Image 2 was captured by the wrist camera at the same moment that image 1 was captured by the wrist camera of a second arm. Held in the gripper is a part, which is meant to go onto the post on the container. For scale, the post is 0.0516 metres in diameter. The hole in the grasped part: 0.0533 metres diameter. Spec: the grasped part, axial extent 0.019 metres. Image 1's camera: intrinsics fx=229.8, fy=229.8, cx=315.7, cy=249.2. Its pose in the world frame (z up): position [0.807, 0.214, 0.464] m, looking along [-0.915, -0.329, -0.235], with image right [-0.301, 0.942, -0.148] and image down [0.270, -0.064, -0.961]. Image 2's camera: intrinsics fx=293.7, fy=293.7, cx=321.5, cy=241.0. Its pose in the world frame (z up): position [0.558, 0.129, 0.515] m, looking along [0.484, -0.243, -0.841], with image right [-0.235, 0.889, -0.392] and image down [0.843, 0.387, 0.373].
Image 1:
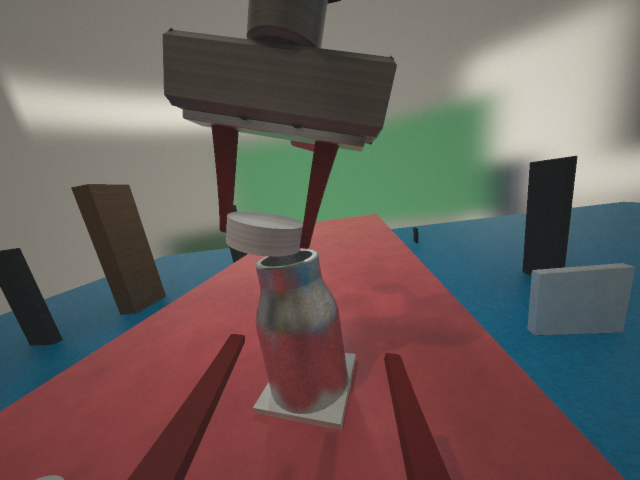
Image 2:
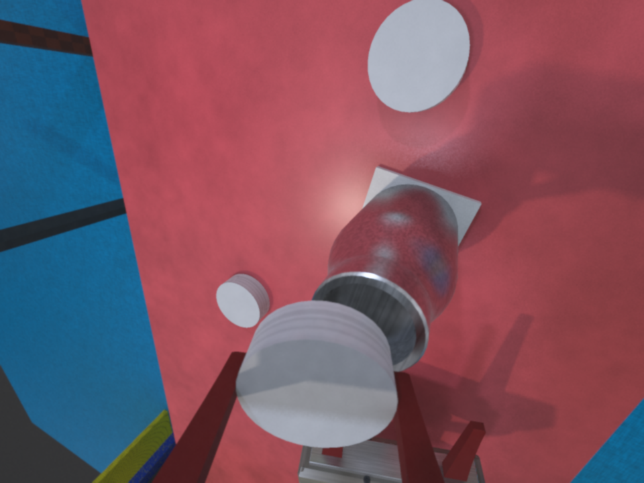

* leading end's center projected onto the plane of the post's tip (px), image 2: (333, 332)
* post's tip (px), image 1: (287, 257)
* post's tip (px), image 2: (364, 327)
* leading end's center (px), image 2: (320, 355)
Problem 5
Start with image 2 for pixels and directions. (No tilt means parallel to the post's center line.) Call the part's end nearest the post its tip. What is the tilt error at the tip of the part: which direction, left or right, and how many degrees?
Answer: Left, 18°
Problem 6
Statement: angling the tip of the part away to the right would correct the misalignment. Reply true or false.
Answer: true
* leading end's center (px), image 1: (264, 243)
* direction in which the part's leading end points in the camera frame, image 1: [-0.16, 0.94, 0.29]
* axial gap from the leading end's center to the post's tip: 15.3 mm
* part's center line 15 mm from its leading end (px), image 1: (266, 224)
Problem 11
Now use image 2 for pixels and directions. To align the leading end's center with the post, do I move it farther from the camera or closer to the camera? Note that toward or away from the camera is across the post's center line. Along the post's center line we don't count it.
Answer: closer
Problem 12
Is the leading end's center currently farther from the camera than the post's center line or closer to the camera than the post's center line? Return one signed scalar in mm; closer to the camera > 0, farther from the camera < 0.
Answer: -11.2
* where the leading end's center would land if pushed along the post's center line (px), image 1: (268, 262)
